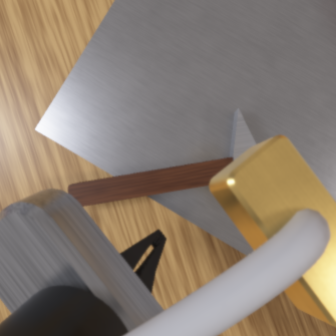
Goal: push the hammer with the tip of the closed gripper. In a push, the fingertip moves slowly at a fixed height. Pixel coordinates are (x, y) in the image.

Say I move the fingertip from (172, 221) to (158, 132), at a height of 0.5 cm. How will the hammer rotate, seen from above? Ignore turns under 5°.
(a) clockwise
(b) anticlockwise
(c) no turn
a

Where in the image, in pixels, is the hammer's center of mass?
(237, 171)
